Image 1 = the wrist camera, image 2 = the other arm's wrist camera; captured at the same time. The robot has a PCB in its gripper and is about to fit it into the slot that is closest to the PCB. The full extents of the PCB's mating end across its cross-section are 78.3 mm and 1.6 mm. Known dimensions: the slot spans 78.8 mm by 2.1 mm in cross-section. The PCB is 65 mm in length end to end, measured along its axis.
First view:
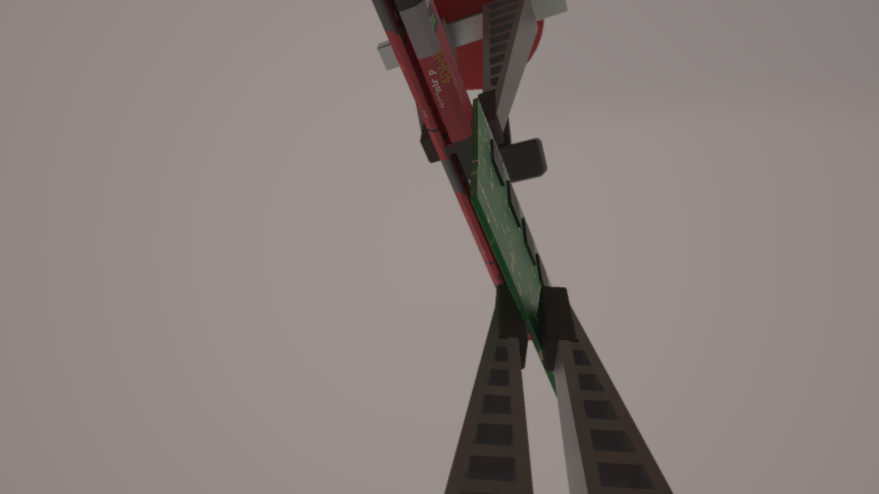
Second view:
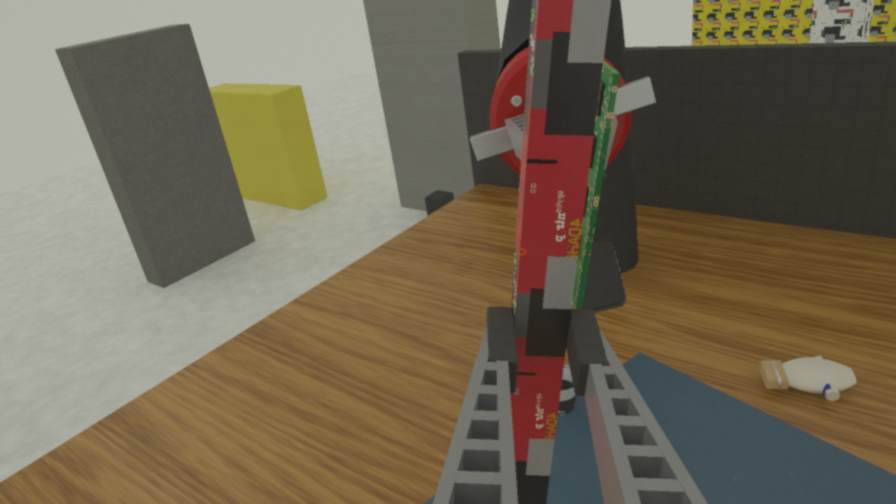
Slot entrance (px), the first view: (489, 243)
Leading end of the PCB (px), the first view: (518, 206)
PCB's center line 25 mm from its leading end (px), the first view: (522, 247)
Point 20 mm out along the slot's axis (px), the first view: (489, 282)
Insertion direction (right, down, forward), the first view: [0.06, -0.65, 0.75]
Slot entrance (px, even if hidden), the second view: (540, 172)
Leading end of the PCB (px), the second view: (591, 226)
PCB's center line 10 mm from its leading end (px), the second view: (588, 214)
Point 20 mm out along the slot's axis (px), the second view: (534, 142)
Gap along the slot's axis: 7.1 mm
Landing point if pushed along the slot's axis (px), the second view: (596, 239)
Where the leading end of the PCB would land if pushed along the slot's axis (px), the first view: (517, 194)
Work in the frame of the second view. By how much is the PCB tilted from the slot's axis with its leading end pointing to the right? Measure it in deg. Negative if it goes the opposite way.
-1
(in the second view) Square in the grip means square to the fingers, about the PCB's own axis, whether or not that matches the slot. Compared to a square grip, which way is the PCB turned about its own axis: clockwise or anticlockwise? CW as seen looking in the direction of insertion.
Anticlockwise
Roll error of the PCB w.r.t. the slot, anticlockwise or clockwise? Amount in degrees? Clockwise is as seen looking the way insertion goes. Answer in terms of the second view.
3° anticlockwise
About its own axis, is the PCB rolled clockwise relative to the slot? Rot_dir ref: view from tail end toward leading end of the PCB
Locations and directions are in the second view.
No
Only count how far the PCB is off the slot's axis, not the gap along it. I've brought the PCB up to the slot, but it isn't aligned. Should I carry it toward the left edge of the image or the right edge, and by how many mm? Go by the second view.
The left edge, 8.6 mm
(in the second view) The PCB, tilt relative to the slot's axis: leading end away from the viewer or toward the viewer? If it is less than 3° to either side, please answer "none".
Toward
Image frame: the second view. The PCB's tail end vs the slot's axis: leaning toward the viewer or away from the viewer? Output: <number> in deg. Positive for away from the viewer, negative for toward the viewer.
9
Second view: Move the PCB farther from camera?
No
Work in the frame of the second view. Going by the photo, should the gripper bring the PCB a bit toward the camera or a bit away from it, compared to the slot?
A bit toward the camera, 22.1 mm.
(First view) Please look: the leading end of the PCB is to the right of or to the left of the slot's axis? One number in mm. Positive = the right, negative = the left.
10.0
